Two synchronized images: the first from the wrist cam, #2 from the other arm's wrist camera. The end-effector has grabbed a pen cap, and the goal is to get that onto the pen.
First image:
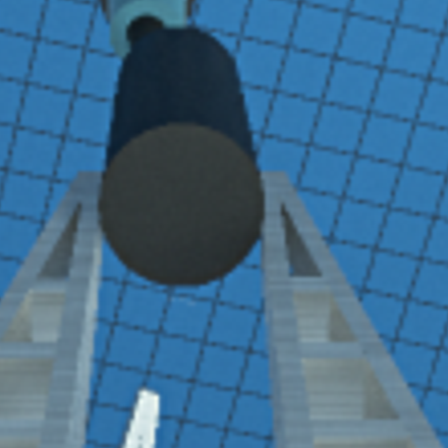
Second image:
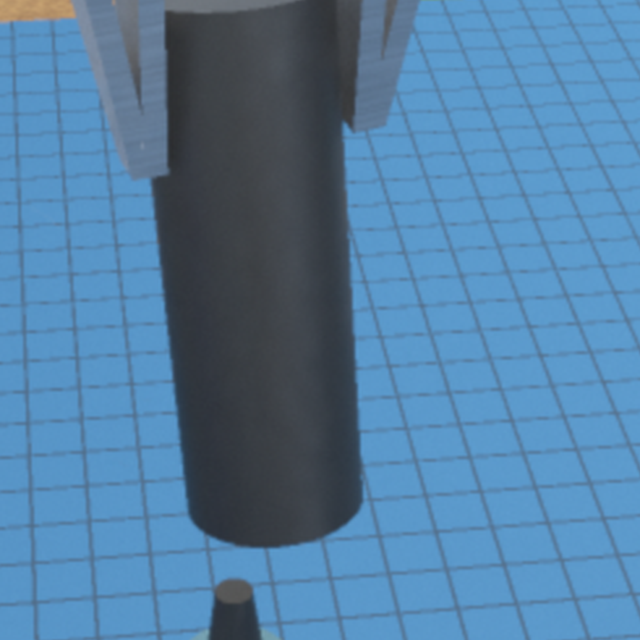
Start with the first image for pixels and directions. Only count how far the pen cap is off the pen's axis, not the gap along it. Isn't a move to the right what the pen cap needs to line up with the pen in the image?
No

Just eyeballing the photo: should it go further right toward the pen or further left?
It should go further left.

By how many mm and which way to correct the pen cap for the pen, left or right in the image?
5.1 mm left

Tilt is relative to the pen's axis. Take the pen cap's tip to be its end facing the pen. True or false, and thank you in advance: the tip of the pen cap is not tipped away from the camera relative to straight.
False
